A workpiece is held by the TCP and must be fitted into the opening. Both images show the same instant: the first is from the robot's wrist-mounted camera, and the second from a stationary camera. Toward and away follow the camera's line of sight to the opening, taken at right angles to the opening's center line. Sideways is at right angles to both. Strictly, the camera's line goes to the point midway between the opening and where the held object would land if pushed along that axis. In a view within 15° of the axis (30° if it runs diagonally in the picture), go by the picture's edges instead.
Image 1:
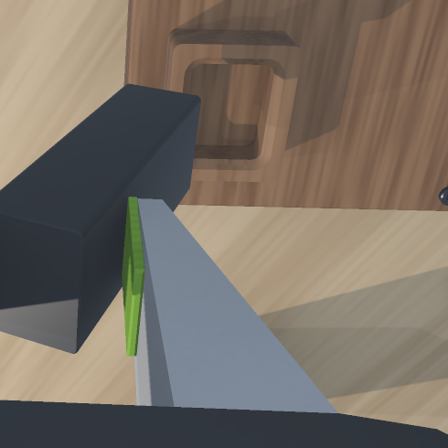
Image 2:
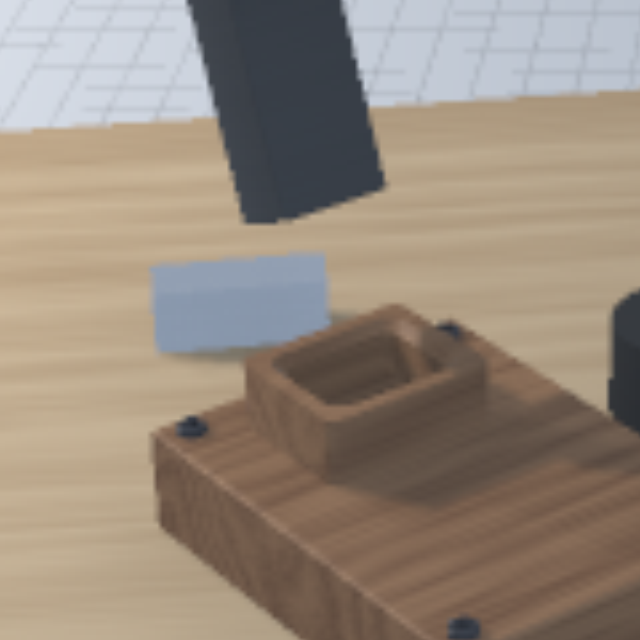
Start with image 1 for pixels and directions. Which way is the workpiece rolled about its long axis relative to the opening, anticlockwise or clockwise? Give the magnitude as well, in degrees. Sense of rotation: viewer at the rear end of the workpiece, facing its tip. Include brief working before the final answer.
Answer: Across its tip, its midline runs from (121, 130) to (195, 145)
Matched to the opening, that would run from (121, 131) to (195, 144)
So it's rolled about 1° clockwise
Answer: 1° clockwise
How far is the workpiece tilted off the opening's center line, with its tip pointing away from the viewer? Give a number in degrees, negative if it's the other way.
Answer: 9
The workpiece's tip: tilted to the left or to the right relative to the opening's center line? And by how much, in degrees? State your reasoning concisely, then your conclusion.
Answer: Tip at (157, 137)
50 mm back along its center line: (58, 249)
If it were straight, that would be at (182, 268)
The difference has a component of 112.3 px to the left
At about 6.41 px/mm, that's 112.3 / 6.41 = 17.5 mm
Its rear end leans asin(17.5 / 50) = 20° that way, so its tip points to the right
Answer: 20° right
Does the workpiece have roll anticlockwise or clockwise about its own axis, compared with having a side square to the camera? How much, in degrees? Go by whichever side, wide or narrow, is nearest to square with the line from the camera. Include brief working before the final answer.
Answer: Across its tip, its midline runs from (121, 130) to (195, 145)
Square to the camera, that would run from (128, 111) to (186, 164)
So it's rolled about 33° anticlockwise
Answer: 33° anticlockwise
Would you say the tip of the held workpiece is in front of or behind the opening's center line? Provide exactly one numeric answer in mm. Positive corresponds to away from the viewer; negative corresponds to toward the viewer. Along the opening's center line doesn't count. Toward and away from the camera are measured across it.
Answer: -9.9
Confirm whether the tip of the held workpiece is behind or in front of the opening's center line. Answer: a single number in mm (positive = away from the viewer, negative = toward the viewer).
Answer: -9.9
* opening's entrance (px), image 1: (228, 116)
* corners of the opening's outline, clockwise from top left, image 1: (193, 66), (277, 67), (261, 163), (183, 161)
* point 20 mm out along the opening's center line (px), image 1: (243, 151)
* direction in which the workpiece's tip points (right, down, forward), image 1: [0.40, -0.47, 0.79]
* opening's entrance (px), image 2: (365, 360)
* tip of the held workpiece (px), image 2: (315, 206)
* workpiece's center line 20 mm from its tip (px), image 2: (287, 92)
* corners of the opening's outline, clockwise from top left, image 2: (278, 361), (390, 320), (452, 360), (339, 403)
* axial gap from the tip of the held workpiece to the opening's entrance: 21.3 mm
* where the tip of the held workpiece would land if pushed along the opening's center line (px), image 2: (320, 316)
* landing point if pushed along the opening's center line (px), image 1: (150, 102)
